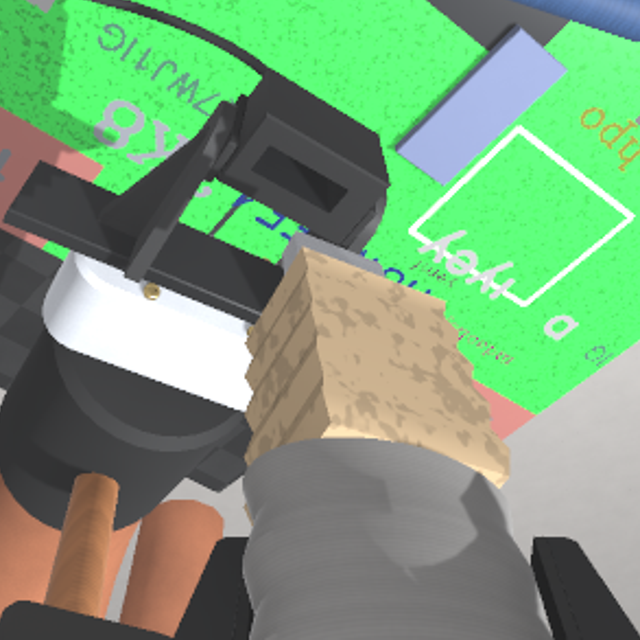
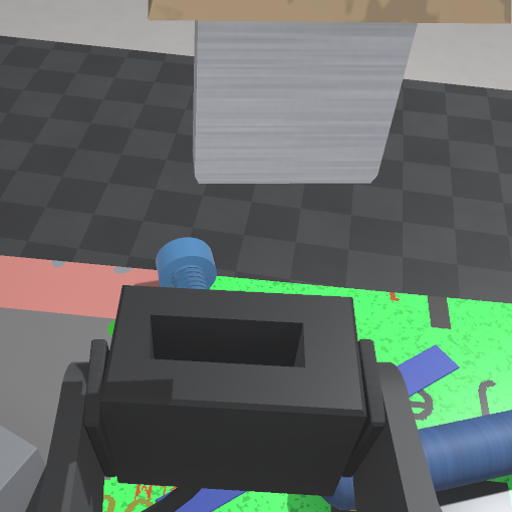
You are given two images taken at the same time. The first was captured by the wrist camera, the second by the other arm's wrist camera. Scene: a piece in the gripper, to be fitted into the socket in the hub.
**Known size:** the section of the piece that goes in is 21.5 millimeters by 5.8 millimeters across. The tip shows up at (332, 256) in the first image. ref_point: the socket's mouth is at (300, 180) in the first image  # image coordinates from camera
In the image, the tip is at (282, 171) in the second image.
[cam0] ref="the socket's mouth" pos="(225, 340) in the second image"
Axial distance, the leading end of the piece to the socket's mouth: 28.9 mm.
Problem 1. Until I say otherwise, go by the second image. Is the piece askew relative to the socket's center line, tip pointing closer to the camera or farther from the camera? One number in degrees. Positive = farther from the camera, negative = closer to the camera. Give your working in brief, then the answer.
If it were straight, the piece would be seen about 55° from end-on
It's seen about 61° from end-on
Its back end leans 61 - 55 = 6° farther from the camera, so its tip points closer to the camera
=> -6

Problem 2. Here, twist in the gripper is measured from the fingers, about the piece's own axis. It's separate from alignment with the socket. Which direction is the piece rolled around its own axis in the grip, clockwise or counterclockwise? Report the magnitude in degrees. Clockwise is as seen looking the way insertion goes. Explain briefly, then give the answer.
Across its tip, its midline runs from (197, 171) to (365, 170)
Square in the fingers, that would run from (210, 193) to (346, 150)
So it's rolled about 29° clockwise
=> clockwise, 29°

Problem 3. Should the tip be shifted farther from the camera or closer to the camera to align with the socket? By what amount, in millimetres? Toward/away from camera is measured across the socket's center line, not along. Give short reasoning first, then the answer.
The second image: tip at (282, 171), socket at (225, 340)
The first image: tip at (332, 256), socket at (300, 180)
Let g be the gap along the axis, d the offset away from the second image's camera, and s the offset to the right in the second image
s ≈ 5.4 mm
In the second image it looks 20.8 mm out along the axis: 0.63 g + 0.78 d - 0.03 s = 20.8
In the first image it looks 16.5 mm out along the axis: 0.56 g - 0.65 d + 0.52 s = 16.5
Solving: g = 28.7 mm, d = 3.7 mm
=> closer, 3.7 mm

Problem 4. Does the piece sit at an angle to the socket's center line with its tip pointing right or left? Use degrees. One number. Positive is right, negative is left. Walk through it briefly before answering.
Tip at (282, 171)
10 mm back along its center line: (293, 88)
If it were straight, that would be at (292, 92)
The difference has a component of 0.5 px right
At about 9.26 px/mm, that's 0.5 / 9.26 = 0.1 mm
Its back end leans asin(0.1 / 10) = 1° that way, so its tip points left
=> -1

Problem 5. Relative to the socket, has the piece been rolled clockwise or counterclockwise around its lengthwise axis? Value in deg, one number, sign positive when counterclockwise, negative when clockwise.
7

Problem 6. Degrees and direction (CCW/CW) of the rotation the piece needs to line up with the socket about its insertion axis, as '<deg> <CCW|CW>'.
7 CW
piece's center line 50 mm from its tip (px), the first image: (375, 463)
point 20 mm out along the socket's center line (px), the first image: (301, 229)
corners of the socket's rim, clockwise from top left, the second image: (150, 314), (303, 323), (305, 367), (143, 358)
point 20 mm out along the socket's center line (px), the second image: (231, 243)
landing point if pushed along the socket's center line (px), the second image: (261, 325)
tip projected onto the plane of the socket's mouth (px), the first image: (325, 181)
